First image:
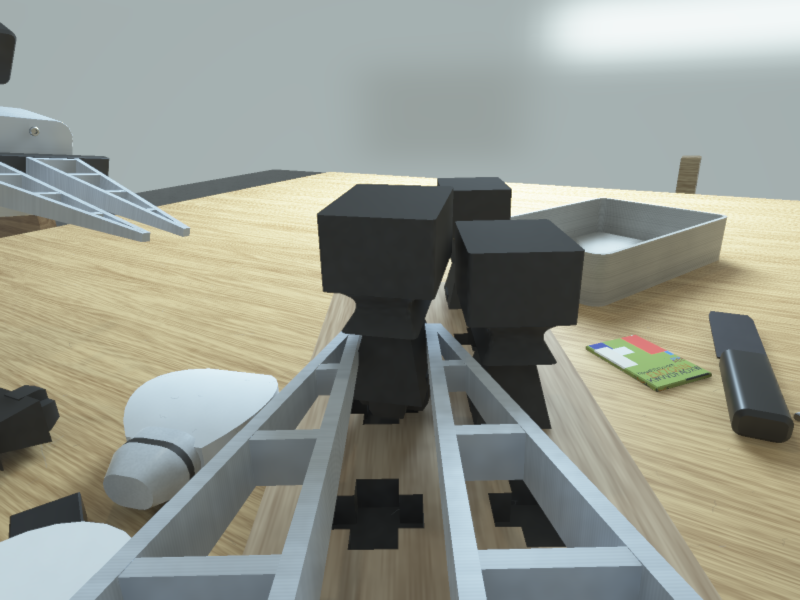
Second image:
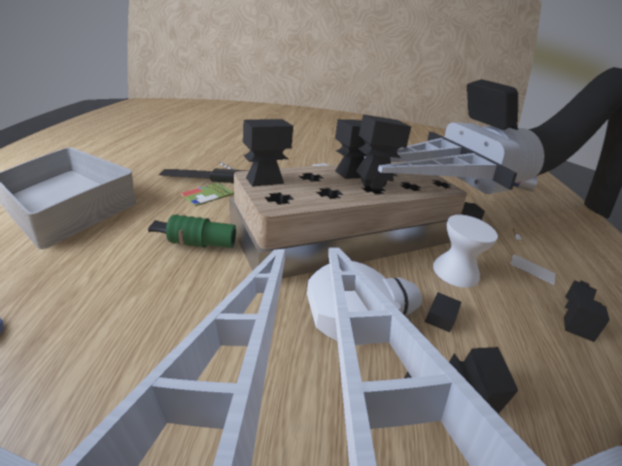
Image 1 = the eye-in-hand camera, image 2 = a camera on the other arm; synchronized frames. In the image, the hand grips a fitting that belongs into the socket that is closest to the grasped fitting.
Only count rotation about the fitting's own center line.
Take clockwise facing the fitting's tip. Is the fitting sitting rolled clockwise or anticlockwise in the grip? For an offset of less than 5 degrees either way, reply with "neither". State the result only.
anticlockwise
